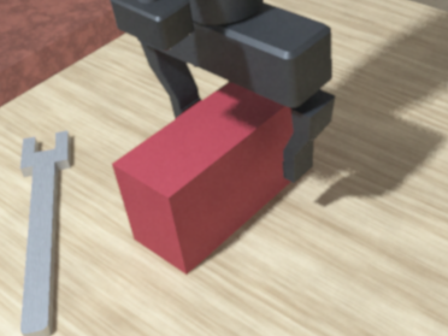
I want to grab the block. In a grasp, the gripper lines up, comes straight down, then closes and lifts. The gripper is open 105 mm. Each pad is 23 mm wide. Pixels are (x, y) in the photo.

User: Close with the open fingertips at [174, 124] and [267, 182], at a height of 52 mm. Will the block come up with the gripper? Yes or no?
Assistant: Yes
